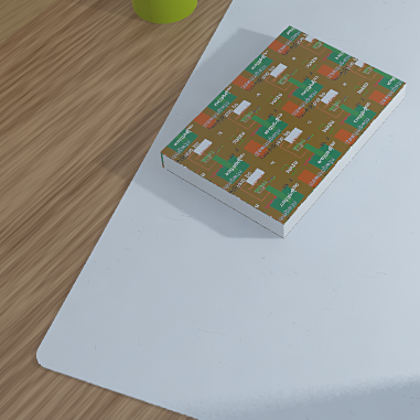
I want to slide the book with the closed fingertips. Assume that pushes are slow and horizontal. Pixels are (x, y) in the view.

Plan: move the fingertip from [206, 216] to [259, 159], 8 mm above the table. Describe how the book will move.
It slides along with almost no turn.
